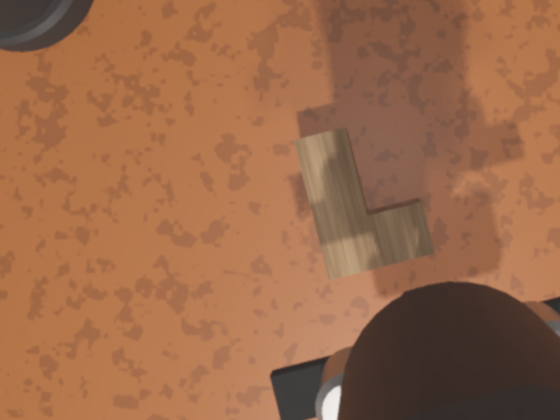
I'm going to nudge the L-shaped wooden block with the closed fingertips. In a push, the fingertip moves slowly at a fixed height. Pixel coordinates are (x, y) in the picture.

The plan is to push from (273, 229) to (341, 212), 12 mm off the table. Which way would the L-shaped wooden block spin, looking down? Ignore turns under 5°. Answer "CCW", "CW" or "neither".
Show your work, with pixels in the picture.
In the picture, it goes mostly right.
The center of mass is at (355, 209).
The push's line passes through the center of mass.
Pushing right, through the center of mass, slides it with almost no turn.
Answer: neither
